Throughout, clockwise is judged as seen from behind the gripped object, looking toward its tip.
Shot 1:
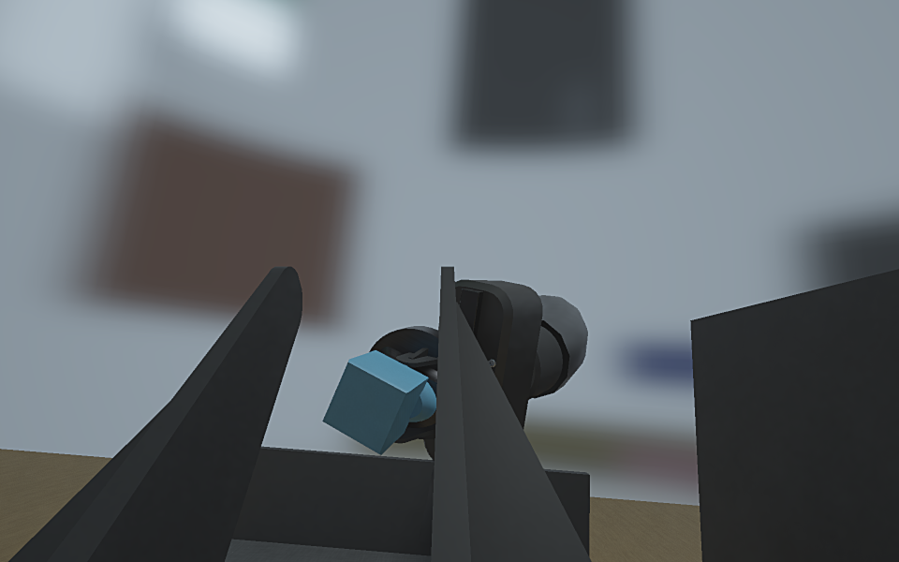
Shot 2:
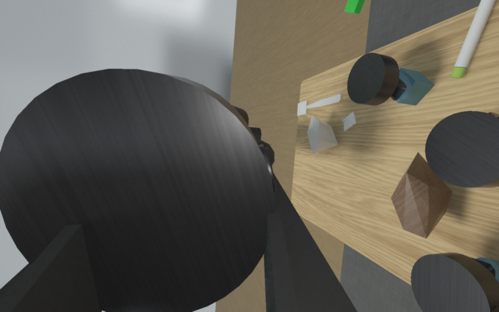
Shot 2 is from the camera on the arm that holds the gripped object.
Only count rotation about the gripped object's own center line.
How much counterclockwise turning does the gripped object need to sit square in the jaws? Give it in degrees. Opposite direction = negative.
-15
